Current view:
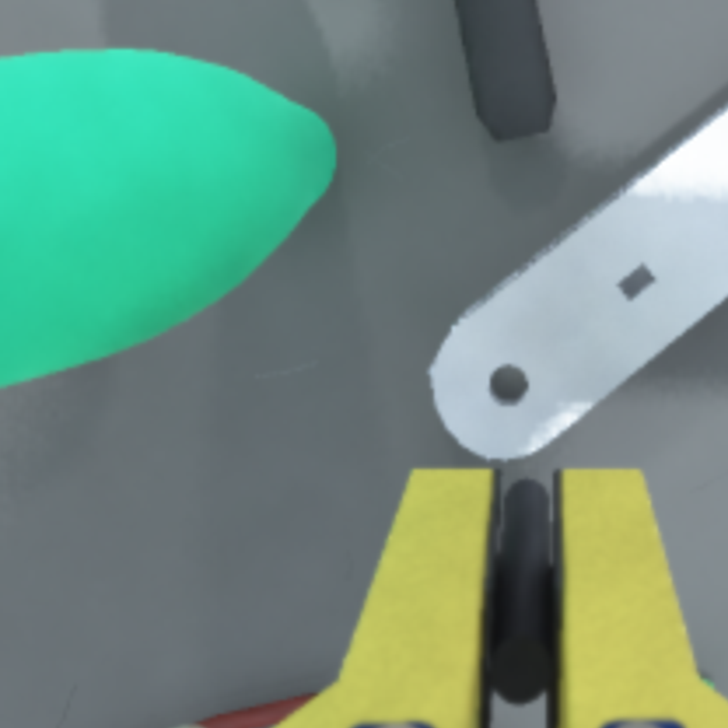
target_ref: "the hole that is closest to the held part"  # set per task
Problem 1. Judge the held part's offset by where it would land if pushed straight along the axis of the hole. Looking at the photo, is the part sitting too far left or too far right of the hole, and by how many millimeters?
Too far right, 6.5 mm

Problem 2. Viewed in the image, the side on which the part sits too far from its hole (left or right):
Right

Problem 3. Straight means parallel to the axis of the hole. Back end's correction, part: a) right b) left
b

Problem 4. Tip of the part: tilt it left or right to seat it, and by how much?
Right by 3°
